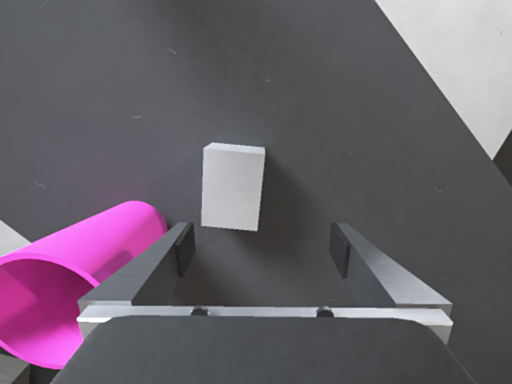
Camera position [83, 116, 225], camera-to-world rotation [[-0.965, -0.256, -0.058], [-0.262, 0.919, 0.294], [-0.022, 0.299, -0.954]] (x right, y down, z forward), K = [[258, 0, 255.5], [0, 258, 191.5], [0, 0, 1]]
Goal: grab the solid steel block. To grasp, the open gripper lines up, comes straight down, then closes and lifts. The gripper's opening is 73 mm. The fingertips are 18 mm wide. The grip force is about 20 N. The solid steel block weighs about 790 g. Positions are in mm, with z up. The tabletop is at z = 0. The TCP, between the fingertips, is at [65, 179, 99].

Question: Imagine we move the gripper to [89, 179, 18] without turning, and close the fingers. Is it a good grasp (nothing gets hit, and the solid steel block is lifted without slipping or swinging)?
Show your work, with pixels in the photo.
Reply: Open fingertips: [190, 184] and [278, 184]
Their height above the table: 18 mm
Way in: clear.
The fingers overlap it by 17 mm from their tips.
Width at the pads: 46 mm
Once gripped, the pads press on it about 5° from head-on.
Weight: about 790 g
Center of mass: [234, 185], 1 mm horizontally from the middle of where it's gripped
The pads can hold that.
Answer: Yes
